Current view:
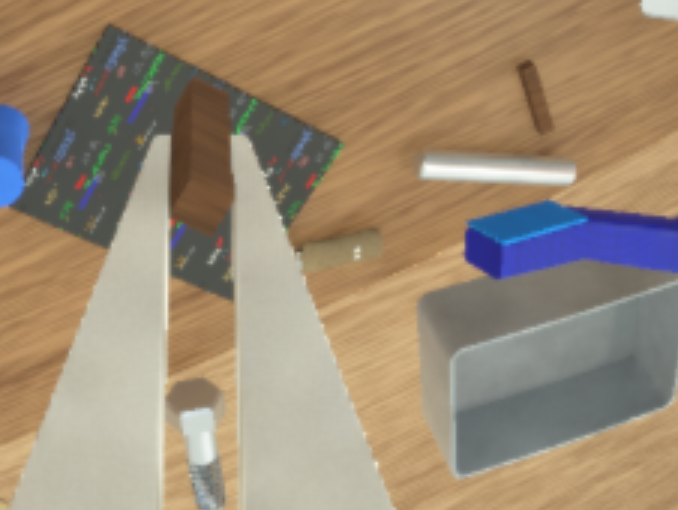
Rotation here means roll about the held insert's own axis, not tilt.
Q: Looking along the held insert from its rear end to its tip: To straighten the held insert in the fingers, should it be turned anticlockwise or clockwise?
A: Anticlockwise

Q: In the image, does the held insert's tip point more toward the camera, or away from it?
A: Away

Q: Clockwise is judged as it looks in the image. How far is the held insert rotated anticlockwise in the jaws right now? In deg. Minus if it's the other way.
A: -28

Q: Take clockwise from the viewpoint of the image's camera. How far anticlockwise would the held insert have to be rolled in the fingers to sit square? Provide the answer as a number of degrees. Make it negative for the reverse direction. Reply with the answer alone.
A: 28

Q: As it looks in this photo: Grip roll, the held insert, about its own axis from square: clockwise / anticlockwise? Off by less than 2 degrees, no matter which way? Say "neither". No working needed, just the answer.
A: Clockwise
